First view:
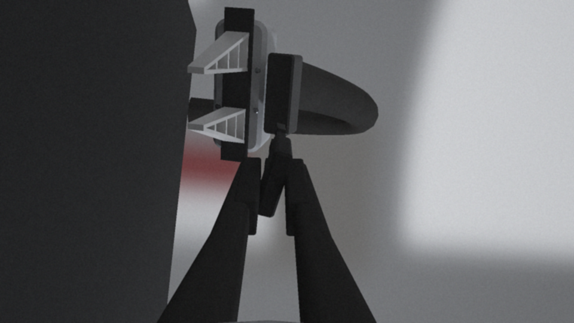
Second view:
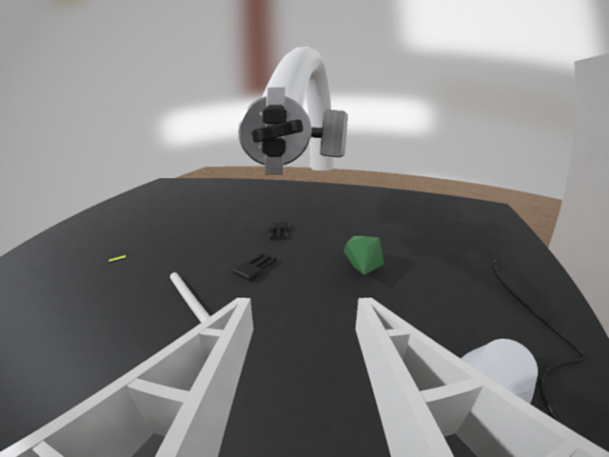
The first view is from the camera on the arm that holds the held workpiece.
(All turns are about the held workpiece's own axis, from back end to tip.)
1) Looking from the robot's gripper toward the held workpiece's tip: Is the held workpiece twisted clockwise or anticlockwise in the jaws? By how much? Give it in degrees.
14° clockwise
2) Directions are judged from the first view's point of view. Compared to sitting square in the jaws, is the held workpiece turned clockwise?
yes
